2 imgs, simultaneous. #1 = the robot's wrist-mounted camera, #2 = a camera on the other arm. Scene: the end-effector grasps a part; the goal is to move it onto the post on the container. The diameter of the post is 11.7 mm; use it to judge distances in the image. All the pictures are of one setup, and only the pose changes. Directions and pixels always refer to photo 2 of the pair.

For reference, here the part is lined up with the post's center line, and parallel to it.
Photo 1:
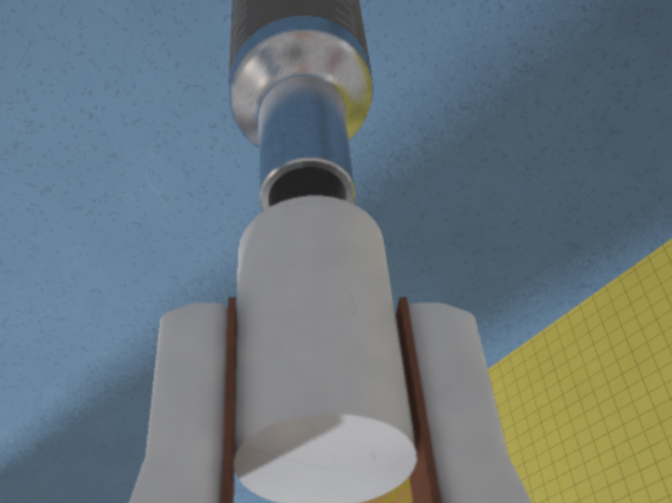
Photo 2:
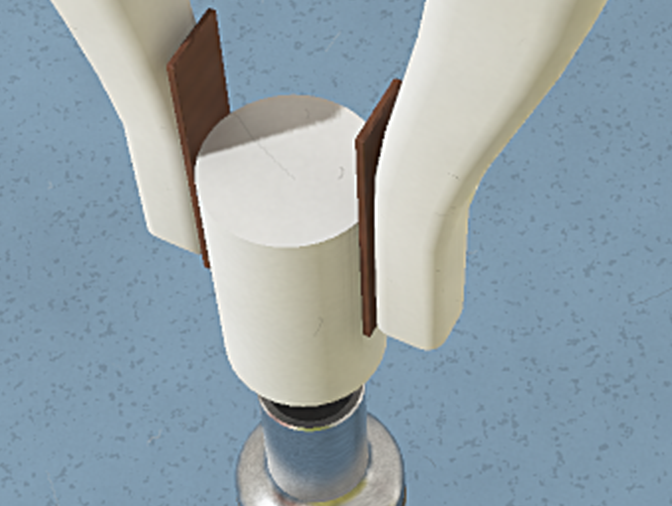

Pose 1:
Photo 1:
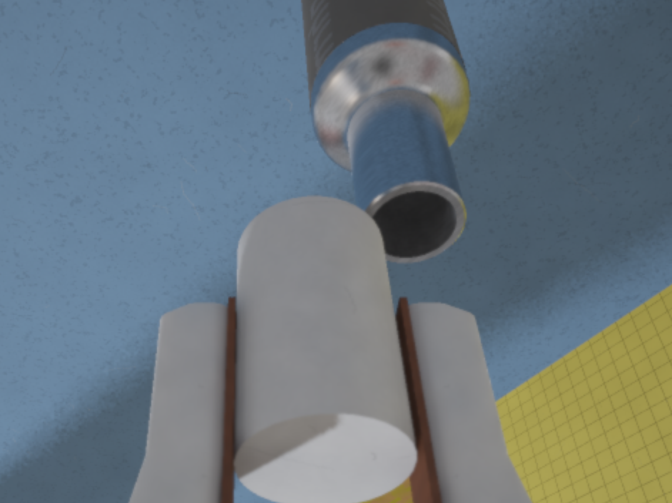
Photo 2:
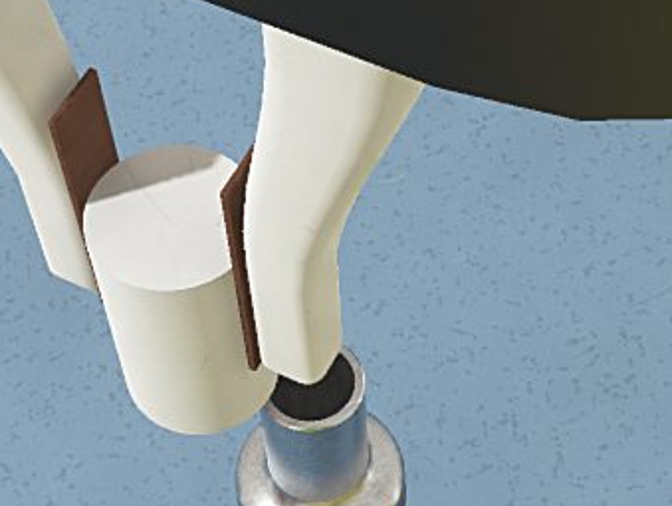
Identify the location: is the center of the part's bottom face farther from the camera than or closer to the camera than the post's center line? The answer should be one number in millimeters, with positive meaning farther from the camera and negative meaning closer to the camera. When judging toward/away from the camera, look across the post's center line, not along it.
+4

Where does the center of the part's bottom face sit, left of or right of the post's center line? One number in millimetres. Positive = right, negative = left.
-11

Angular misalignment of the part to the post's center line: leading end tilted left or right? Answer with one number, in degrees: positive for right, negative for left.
0
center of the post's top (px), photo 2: (310, 382)
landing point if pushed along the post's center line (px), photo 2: (203, 368)
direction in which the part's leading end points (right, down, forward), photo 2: [0.04, 0.51, 0.86]
